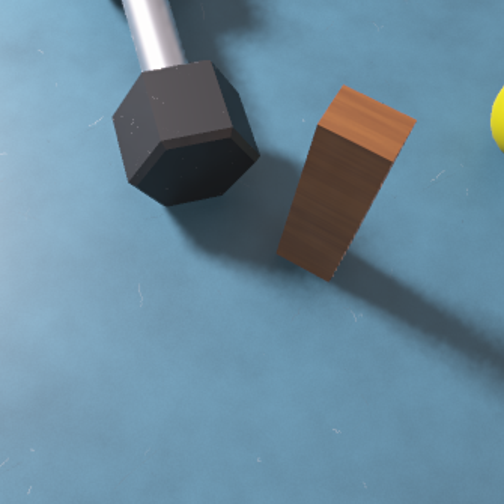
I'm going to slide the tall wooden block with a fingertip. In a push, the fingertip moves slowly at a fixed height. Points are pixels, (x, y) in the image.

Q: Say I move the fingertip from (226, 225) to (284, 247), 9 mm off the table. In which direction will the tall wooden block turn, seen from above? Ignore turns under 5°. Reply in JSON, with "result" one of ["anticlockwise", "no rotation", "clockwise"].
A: {"result": "anticlockwise"}
